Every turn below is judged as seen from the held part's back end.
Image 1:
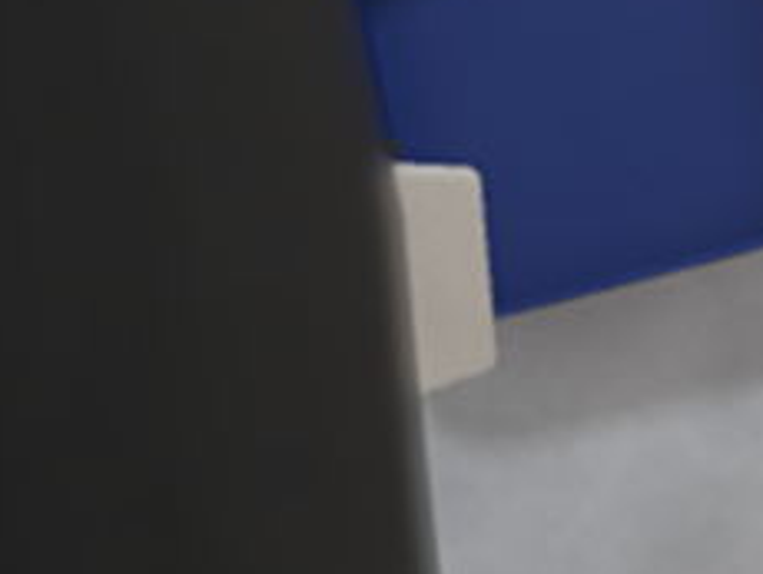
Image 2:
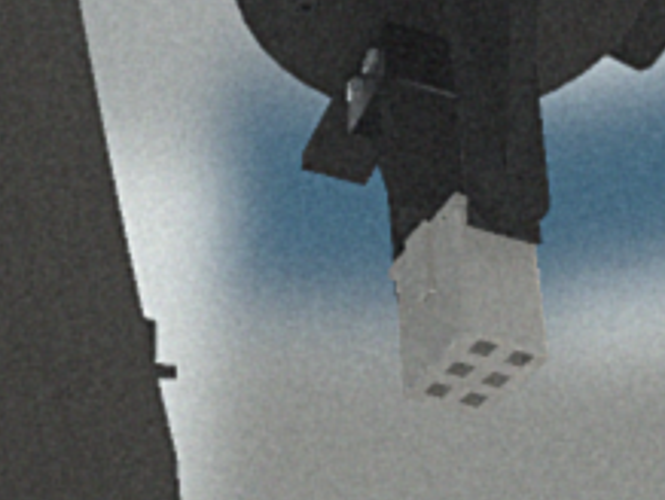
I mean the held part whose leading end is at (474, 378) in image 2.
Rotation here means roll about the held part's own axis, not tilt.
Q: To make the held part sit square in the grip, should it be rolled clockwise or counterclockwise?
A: clockwise
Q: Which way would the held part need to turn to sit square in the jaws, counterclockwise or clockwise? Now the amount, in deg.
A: clockwise, 5 degrees
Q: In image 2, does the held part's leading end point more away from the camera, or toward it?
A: toward
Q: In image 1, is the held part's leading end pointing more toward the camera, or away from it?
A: away
